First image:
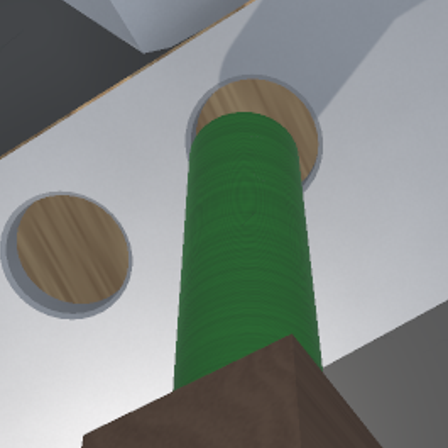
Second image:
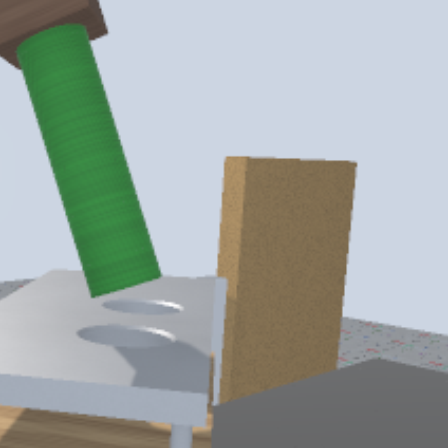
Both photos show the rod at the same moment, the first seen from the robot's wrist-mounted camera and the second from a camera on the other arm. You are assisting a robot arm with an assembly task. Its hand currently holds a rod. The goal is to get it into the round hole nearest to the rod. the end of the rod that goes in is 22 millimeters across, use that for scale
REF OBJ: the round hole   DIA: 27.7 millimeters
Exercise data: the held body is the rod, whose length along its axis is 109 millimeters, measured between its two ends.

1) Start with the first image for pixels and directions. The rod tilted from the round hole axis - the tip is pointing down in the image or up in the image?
Up

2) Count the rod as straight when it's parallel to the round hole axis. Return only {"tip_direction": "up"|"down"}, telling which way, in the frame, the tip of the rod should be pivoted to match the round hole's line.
{"tip_direction": "down"}

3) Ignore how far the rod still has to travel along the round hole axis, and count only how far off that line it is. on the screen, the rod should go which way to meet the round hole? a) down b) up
b

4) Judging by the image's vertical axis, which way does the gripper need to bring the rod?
Up

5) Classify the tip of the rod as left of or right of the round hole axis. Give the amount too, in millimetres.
0.5 mm left

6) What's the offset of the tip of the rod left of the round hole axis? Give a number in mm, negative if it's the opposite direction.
+0.5

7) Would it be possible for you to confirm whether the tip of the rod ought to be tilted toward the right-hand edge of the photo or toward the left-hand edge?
It ought to be tilted toward the right-hand edge.

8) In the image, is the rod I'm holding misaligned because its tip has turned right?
No
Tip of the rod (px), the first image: (244, 161)
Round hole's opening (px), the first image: (254, 144)
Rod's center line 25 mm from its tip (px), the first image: (245, 231)
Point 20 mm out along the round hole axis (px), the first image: (243, 161)
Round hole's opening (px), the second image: (125, 335)
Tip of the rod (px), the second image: (126, 287)
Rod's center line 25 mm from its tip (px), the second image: (102, 207)
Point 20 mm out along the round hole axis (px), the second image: (129, 269)
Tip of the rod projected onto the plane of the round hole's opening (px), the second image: (124, 334)
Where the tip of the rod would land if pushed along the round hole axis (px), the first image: (251, 149)
